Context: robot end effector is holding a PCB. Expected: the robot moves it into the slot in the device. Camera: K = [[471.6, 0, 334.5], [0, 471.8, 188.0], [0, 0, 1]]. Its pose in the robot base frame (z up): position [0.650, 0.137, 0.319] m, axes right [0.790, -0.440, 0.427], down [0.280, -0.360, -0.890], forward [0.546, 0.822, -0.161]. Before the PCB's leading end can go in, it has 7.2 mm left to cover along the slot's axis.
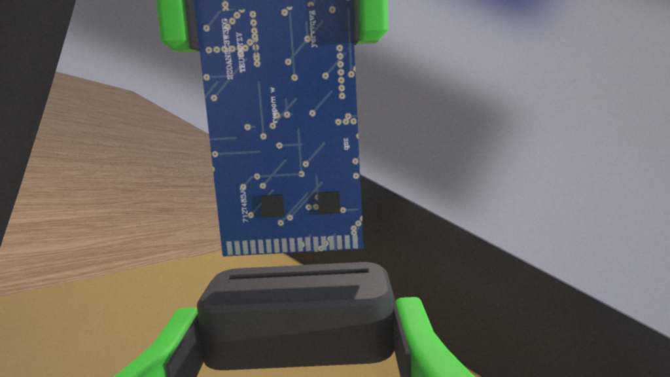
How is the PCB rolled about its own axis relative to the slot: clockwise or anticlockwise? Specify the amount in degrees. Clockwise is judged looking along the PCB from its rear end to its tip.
0.0°

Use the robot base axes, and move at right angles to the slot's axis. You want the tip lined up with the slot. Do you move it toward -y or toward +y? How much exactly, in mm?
+y, 2.4 mm

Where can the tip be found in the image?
x=293, y=252

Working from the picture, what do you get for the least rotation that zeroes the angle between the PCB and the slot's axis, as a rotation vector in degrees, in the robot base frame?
[0, 0, 0]

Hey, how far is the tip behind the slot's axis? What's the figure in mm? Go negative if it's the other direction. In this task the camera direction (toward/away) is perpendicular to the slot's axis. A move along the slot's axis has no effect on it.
-2.9

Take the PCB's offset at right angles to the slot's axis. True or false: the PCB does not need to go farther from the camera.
False

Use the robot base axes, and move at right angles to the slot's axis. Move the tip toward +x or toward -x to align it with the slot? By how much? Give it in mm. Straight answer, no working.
+x, 1.9 mm

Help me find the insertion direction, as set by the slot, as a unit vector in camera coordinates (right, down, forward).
[0.05, 0.98, 0.21]

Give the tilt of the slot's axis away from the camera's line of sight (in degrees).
67.9°

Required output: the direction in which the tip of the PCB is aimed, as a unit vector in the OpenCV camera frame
[0.06, 0.98, 0.21]

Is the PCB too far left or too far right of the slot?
left

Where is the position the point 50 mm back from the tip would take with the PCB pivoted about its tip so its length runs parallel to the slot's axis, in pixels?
x=278, y=49

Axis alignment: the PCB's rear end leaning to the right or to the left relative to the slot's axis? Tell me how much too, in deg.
Left, 0.3°

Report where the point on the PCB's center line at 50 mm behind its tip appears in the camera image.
x=277, y=49

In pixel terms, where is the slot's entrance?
x=298, y=273

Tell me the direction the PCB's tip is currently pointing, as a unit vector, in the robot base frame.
[0.43, -0.20, -0.88]

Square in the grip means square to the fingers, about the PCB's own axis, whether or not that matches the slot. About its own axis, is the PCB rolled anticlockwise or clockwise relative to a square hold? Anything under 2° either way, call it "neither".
neither

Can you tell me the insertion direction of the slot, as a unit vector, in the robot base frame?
[0.43, -0.20, -0.88]
